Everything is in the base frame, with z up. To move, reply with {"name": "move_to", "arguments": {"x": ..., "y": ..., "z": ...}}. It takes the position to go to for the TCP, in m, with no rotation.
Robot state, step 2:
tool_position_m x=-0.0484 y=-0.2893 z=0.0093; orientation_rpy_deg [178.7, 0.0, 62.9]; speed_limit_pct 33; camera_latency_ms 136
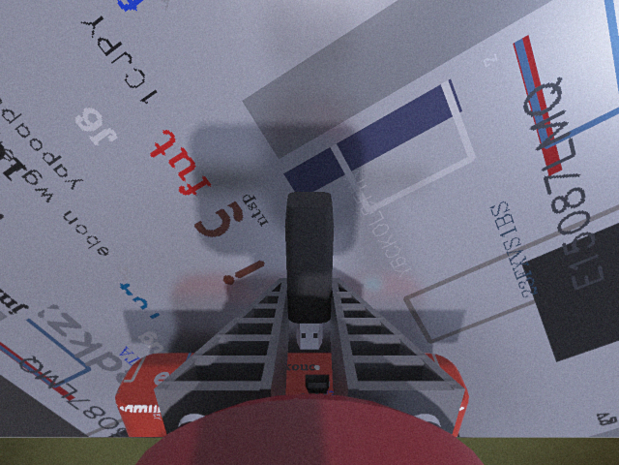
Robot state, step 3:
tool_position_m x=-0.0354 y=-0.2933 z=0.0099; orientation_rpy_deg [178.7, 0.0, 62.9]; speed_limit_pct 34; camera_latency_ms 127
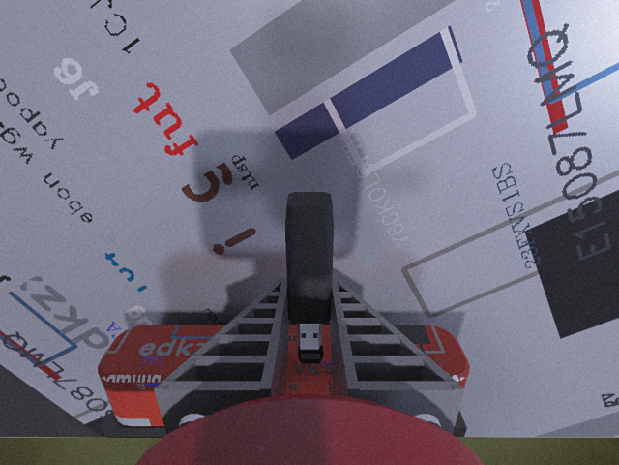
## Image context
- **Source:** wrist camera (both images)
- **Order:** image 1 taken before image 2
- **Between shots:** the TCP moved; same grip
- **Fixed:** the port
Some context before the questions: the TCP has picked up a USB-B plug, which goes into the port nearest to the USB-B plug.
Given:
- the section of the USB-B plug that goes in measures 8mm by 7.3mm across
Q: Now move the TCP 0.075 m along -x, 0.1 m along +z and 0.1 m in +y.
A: {"name": "move_to", "arguments": {"x": -0.1104, "y": -0.1933, "z": 0.1099}}
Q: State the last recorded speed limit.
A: 34%
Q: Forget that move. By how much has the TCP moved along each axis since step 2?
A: x=0.0130 y=-0.0040 z=0.0006
